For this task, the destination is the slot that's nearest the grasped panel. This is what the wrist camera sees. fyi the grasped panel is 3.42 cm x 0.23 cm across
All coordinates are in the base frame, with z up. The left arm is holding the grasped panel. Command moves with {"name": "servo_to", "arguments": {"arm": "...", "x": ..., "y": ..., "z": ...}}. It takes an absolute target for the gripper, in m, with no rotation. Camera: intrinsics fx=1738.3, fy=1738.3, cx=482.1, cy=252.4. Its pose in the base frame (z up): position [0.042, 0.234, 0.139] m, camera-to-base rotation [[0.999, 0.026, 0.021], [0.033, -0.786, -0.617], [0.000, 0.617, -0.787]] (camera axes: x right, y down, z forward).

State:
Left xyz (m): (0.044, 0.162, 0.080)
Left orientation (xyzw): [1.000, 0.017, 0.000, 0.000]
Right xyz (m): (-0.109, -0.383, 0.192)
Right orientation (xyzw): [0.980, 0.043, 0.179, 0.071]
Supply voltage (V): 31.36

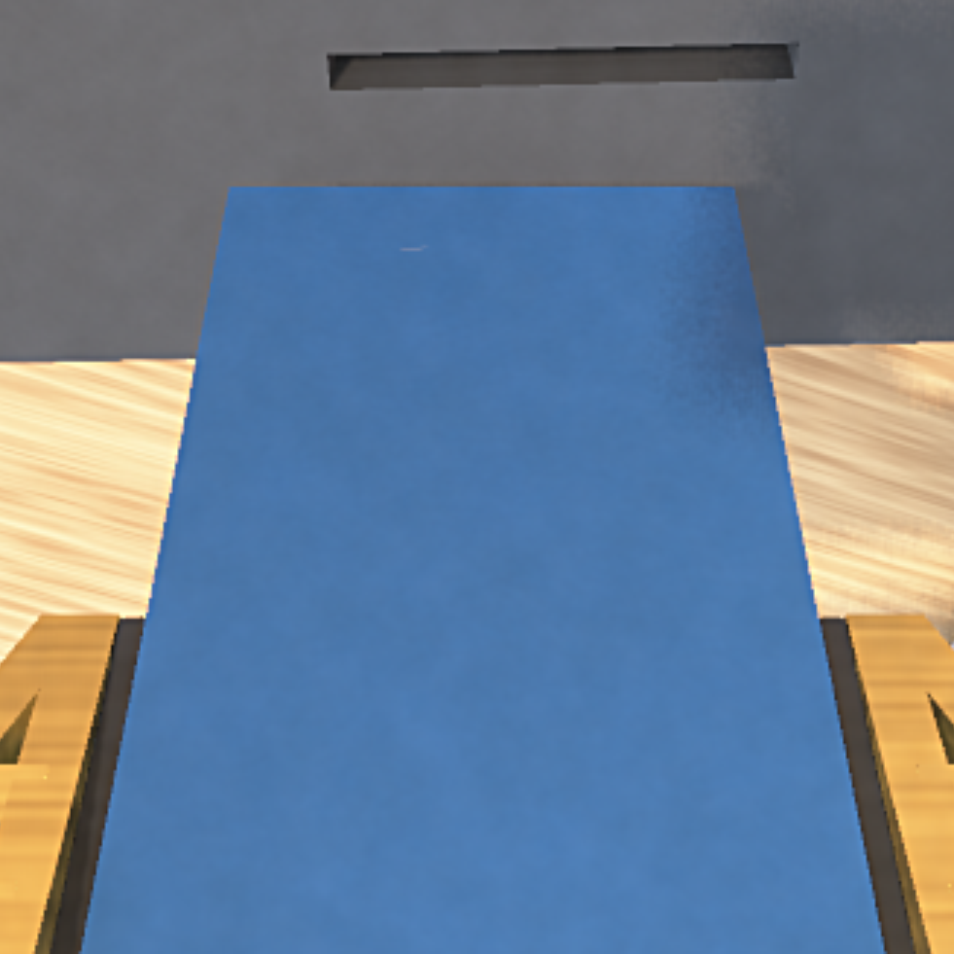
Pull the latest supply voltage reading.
31.36 V
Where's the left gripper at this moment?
(0.044, 0.162, 0.080)
